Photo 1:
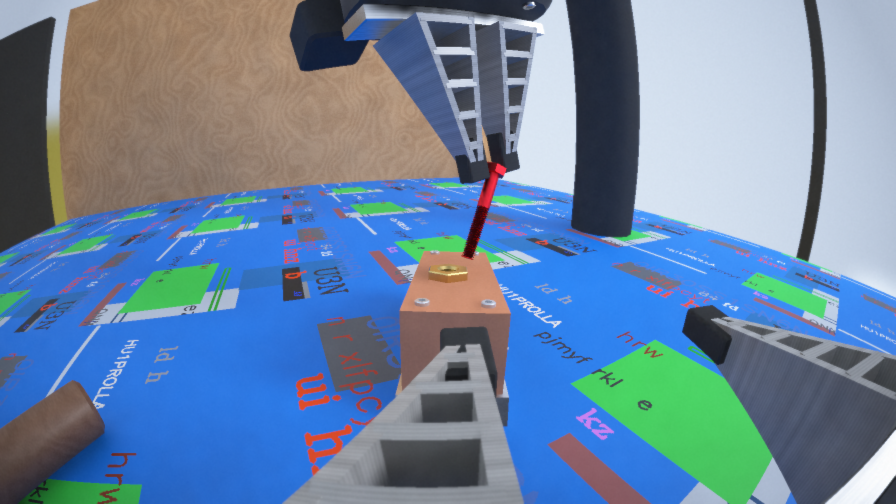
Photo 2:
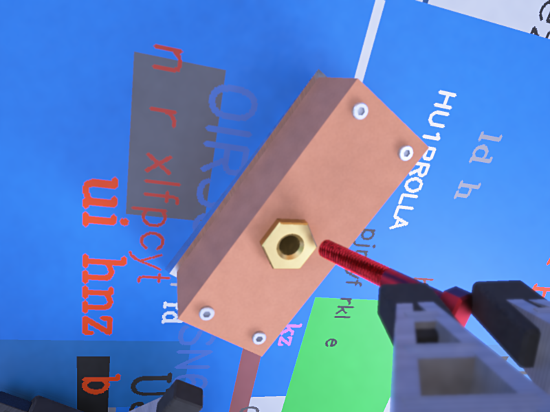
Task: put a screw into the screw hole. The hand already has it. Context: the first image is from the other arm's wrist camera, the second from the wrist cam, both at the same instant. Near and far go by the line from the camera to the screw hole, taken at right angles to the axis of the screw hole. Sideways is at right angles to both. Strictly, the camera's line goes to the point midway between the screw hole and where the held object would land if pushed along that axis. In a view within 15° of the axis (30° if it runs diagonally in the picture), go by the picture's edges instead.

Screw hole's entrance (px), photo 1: (448, 268)
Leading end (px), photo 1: (467, 258)
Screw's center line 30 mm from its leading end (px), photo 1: (490, 182)
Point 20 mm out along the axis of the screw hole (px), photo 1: (449, 211)
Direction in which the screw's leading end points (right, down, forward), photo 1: [-0.31, 0.95, -0.04]
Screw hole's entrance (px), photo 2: (290, 246)
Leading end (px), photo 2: (324, 247)
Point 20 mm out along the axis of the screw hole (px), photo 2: (317, 287)
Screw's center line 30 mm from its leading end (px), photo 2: (429, 298)
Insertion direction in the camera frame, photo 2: [-0.25, -0.34, 0.91]
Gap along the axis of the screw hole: 2.7 mm
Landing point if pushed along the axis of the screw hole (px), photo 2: (320, 243)
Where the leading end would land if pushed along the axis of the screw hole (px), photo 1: (466, 265)
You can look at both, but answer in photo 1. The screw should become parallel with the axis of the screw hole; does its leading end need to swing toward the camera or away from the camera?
Away
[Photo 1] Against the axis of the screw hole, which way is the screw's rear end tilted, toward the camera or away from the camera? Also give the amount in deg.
Away, 15.3°
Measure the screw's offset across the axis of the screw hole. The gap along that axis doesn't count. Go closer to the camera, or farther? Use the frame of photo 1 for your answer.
Closer.
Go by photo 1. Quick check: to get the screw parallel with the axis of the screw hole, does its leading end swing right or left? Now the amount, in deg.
Right, 16.0°
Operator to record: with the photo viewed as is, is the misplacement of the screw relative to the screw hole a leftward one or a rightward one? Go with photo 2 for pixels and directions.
Rightward
